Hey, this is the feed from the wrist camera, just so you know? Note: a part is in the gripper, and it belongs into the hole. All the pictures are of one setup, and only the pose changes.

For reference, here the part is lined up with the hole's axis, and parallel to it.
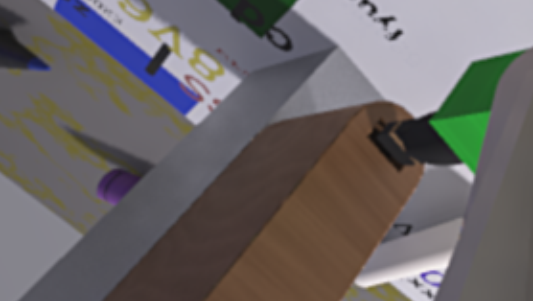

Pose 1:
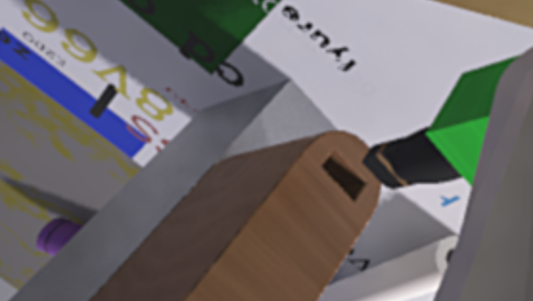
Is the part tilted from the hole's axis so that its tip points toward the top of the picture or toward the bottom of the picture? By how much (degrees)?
2° down

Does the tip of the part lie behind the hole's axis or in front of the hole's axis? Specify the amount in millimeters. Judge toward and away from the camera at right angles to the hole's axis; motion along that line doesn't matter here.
0.2 mm in front

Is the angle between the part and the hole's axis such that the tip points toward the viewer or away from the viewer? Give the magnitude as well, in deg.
2° toward
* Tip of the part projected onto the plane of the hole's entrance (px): (344, 175)
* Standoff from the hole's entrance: 10.5 mm

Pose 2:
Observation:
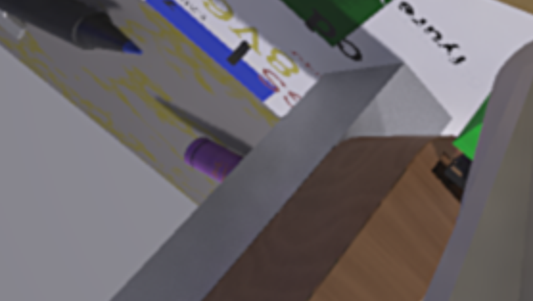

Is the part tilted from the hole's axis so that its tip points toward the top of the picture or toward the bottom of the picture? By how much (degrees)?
13° down

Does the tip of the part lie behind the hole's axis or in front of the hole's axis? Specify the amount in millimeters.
1.5 mm behind

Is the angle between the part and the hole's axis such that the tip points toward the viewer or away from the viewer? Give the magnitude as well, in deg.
17° away
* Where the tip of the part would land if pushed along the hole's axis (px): (457, 180)
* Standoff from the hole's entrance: 1.5 mm

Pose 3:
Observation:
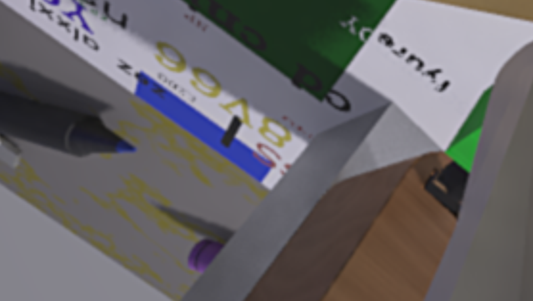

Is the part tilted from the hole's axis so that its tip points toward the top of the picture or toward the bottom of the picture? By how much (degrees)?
8° down

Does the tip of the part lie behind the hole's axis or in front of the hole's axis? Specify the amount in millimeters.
1.8 mm in front

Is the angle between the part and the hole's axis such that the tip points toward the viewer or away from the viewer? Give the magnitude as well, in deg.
7° away
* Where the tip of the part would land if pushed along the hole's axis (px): (440, 196)
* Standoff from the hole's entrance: 0.9 mm

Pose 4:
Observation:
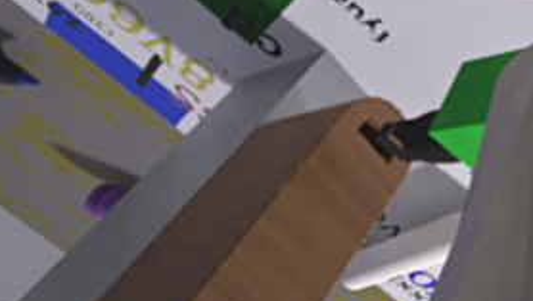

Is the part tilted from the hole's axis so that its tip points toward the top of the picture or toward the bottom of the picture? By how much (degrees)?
2° up

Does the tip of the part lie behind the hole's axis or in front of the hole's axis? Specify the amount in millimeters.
4.4 mm in front

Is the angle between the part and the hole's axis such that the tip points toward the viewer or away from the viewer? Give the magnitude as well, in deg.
1° away
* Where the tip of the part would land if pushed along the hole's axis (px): (364, 149)
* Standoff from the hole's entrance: 8.8 mm

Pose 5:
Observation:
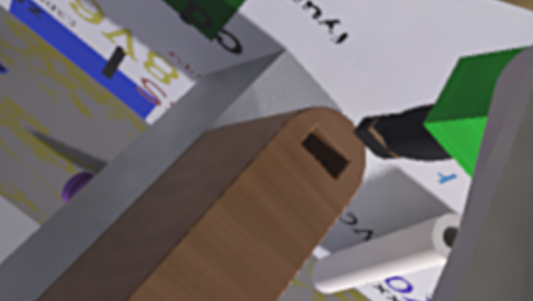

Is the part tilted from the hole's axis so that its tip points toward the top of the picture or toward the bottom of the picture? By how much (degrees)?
2° up

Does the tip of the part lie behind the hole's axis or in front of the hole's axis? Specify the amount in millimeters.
4.5 mm behind

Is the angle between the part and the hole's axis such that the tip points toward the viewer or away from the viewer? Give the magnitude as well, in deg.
7° toward
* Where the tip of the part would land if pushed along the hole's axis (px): (344, 142)
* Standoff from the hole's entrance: 8.0 mm

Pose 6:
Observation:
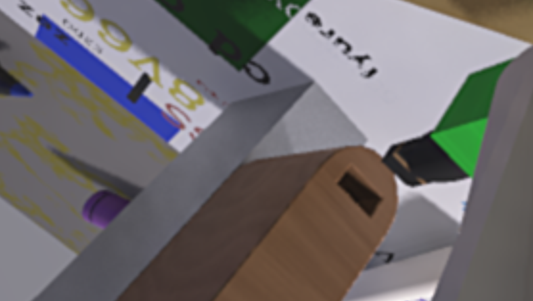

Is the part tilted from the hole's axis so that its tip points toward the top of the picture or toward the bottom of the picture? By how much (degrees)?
5° down

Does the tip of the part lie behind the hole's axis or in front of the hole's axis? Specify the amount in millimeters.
3.8 mm behind

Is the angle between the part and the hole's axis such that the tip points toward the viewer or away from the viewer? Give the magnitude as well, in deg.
1° away
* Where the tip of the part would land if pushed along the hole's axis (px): (375, 170)
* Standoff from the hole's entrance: 7.1 mm
